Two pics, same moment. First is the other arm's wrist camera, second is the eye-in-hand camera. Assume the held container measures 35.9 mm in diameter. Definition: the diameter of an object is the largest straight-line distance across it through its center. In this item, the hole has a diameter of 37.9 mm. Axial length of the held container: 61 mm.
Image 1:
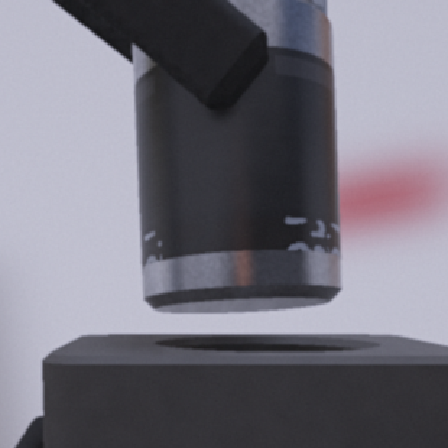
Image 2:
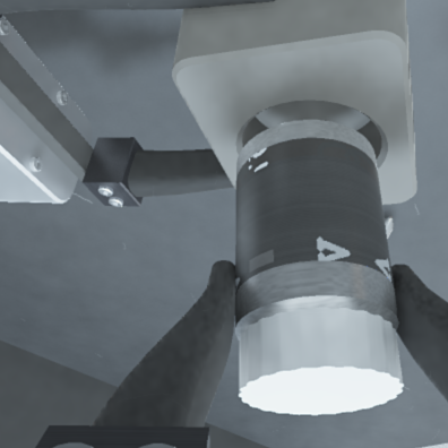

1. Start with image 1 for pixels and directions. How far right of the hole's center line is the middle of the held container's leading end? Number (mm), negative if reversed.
-4.4
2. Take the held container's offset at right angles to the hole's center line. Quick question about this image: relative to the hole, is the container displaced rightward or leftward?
It's displaced leftward.
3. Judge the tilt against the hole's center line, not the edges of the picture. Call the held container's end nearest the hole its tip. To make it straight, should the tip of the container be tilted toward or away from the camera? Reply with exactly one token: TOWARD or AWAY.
AWAY
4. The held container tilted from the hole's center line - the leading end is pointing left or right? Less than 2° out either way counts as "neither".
Right
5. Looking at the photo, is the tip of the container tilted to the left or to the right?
To the right.
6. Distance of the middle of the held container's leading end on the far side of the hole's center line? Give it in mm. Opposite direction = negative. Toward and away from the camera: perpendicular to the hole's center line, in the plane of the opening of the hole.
-0.9
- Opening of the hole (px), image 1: (265, 342)
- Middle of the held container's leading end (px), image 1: (241, 306)
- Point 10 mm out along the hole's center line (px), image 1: (266, 287)
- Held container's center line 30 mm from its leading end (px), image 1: (235, 140)
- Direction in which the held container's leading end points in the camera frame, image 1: [0.04, 1.00, 0.03]
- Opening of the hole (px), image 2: (311, 150)
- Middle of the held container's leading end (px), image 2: (305, 161)
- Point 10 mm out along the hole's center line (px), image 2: (309, 182)
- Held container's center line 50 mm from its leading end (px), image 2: (317, 343)
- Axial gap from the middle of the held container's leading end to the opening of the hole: 6.6 mm
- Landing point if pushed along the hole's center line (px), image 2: (306, 141)
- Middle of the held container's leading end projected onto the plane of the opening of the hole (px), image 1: (241, 342)
